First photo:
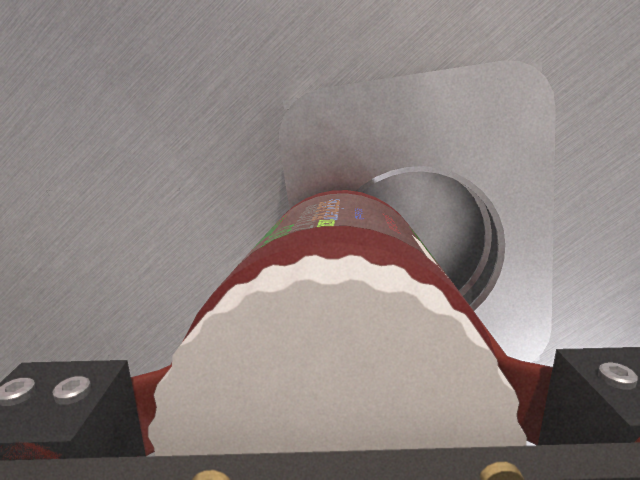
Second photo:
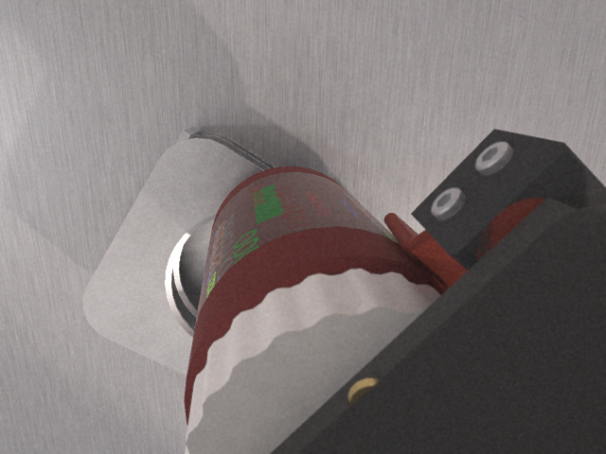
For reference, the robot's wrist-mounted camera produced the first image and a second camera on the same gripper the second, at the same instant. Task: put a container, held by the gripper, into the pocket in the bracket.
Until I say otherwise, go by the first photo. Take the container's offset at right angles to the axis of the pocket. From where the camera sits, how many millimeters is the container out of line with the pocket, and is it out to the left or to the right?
26.9 mm, to the left
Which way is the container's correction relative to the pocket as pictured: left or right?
Right
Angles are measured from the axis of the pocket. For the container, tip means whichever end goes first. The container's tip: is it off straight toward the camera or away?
Away, by 5°.
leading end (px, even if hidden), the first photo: [341, 267]
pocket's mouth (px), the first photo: [414, 255]
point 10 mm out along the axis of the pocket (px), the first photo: [419, 264]
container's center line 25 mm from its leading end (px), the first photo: [340, 290]
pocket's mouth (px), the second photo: [248, 286]
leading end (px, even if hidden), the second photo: [288, 239]
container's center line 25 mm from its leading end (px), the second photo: [297, 267]
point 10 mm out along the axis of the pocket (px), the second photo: [247, 298]
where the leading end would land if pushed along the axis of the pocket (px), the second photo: [287, 234]
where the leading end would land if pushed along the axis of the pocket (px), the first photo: [341, 261]
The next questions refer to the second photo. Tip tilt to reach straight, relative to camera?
2° away from the camera.
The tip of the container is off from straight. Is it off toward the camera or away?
toward
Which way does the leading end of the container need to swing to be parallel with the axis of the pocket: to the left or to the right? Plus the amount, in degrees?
4° right
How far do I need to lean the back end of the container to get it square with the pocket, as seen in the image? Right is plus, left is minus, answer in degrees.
-4°
